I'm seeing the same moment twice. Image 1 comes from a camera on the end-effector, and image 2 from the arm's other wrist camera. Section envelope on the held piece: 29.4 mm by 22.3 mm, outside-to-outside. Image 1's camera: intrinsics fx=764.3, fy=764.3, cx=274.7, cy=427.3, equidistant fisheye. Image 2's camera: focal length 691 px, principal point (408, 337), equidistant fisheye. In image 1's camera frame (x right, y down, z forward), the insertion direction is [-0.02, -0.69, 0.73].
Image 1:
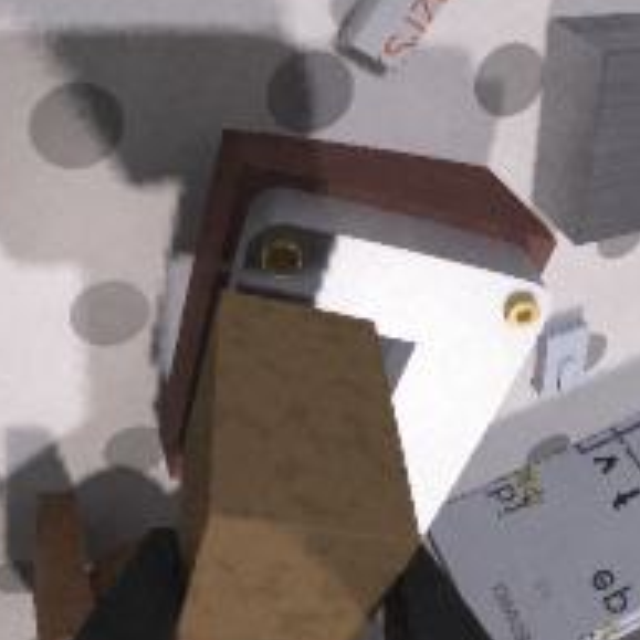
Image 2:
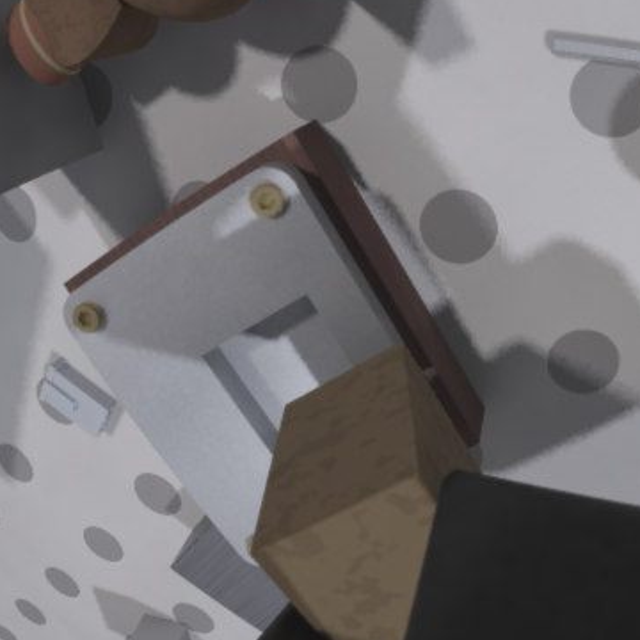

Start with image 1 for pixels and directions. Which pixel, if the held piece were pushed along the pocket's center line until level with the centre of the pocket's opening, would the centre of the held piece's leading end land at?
(272, 333)
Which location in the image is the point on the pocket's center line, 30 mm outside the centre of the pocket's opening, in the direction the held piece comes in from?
(340, 530)
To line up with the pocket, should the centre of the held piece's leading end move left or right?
Right
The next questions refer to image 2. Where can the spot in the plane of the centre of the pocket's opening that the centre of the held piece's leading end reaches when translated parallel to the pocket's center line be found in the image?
(386, 409)
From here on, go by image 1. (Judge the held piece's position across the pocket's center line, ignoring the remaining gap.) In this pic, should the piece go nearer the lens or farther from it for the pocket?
Farther
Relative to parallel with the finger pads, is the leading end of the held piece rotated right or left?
Left
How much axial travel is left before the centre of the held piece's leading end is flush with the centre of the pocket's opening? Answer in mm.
13 mm
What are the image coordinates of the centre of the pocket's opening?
(326, 396)
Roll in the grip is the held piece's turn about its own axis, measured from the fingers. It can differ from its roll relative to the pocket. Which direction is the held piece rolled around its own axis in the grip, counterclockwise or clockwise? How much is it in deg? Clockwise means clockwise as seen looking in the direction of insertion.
Clockwise, 14 deg
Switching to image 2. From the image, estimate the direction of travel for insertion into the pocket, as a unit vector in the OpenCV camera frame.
[-0.05, -0.34, 0.94]
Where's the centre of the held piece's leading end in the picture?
(387, 441)
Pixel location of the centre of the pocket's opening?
(297, 392)
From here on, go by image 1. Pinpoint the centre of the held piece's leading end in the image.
(273, 383)
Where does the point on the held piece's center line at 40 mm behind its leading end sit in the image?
(282, 607)
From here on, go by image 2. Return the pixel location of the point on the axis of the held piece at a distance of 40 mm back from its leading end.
(396, 600)
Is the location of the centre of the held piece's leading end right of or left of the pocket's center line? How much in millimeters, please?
Right, 17 mm
